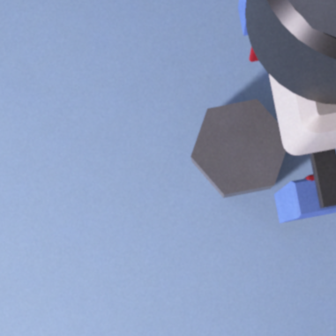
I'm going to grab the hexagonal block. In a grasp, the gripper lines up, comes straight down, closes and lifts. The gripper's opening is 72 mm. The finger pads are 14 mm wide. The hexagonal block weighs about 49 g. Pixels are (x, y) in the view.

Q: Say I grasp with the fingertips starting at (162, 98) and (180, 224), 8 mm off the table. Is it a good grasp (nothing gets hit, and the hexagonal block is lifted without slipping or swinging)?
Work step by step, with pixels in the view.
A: Way in: clear.
Between the pads: nothing. They close 4 mm to the side of it.
Answer: No.
